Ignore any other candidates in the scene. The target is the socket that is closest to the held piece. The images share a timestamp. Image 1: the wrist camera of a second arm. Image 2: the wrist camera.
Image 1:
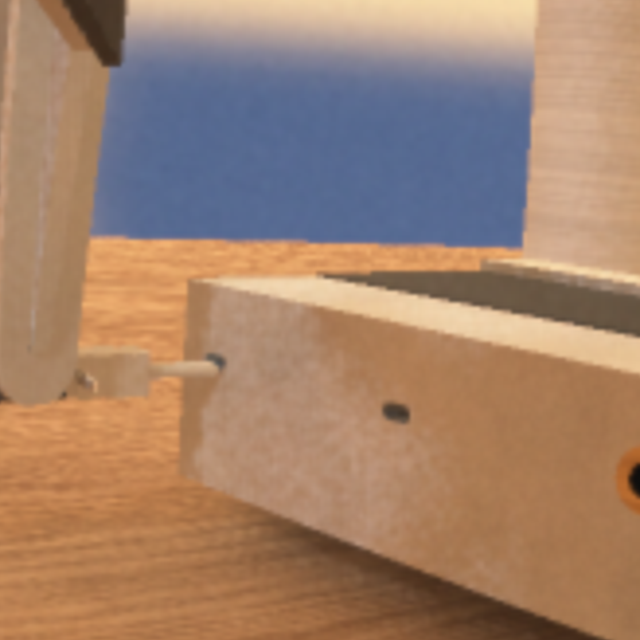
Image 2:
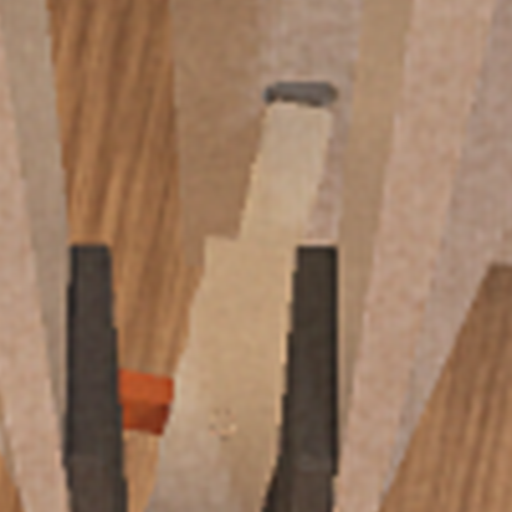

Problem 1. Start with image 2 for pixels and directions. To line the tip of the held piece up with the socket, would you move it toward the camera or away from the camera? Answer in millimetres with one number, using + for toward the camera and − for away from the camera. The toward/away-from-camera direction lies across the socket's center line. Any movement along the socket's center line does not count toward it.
1.1
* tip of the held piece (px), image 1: [212, 368]
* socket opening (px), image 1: [215, 361]
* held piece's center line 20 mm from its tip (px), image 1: [98, 372]
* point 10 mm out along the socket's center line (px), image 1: [165, 365]
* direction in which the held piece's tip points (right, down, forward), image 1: [0.82, -0.02, 0.57]
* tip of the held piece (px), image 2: [300, 112]
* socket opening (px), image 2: [300, 94]
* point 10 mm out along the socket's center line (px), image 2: [300, 224]
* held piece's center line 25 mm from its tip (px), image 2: [228, 433]
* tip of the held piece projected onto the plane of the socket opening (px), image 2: [300, 105]
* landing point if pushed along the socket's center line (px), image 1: [215, 368]
